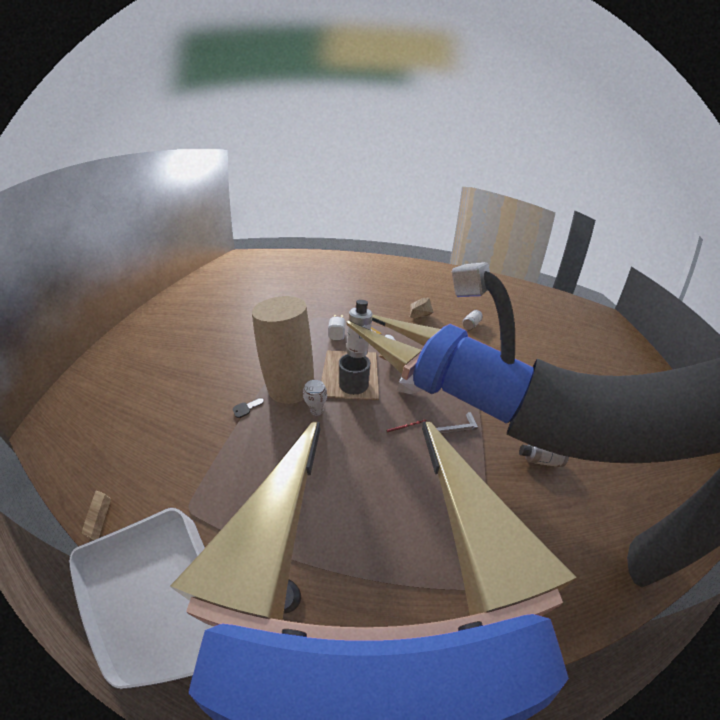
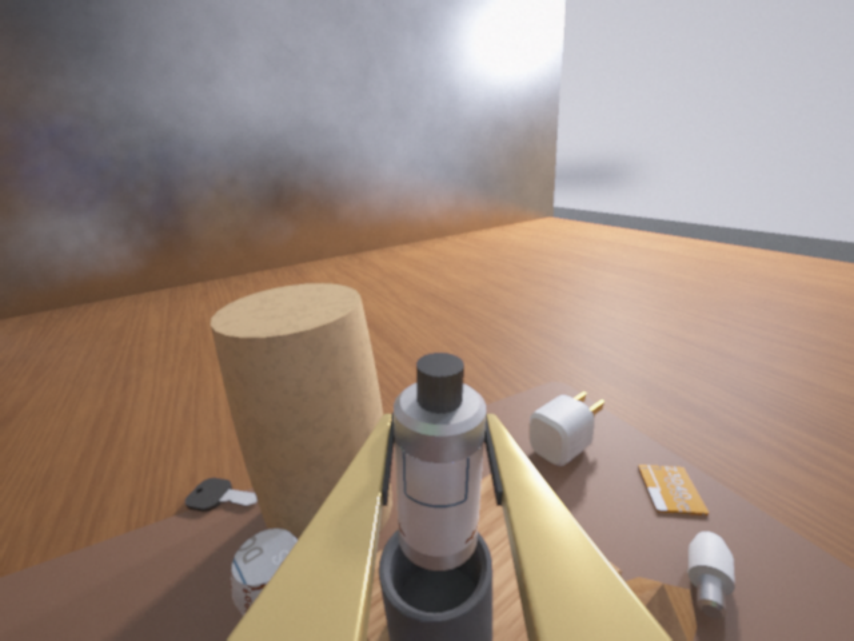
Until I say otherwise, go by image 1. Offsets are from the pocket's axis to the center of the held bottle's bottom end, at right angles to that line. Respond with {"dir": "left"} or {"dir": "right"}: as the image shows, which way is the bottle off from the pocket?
{"dir": "right"}
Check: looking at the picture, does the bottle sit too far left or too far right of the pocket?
Too far right
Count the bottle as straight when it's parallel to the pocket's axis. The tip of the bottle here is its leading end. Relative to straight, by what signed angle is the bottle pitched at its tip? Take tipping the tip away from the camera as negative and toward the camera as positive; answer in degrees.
+3°
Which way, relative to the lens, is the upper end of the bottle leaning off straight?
Away from the lens
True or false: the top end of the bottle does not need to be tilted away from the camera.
True
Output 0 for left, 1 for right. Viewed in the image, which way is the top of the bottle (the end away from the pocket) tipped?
1
